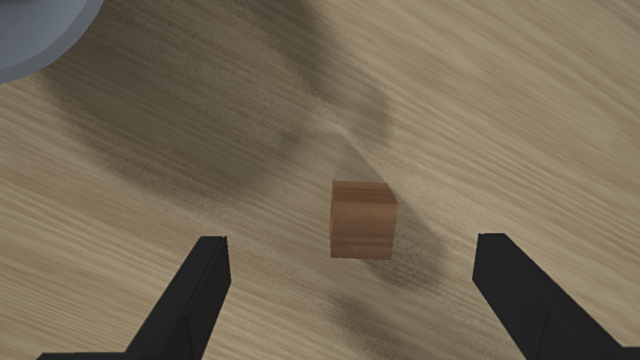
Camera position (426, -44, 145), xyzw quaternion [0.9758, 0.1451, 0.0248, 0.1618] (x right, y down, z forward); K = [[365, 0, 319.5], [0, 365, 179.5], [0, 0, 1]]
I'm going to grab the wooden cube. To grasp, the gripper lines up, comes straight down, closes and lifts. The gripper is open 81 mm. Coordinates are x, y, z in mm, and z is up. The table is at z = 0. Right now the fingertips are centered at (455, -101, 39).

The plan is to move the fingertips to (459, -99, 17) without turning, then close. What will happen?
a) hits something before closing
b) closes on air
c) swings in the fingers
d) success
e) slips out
d

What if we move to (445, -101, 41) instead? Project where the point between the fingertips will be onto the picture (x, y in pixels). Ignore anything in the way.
(322, 254)

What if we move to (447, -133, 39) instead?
(302, 329)

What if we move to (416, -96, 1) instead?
(260, 175)

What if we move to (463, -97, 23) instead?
(374, 231)

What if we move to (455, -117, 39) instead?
(337, 296)
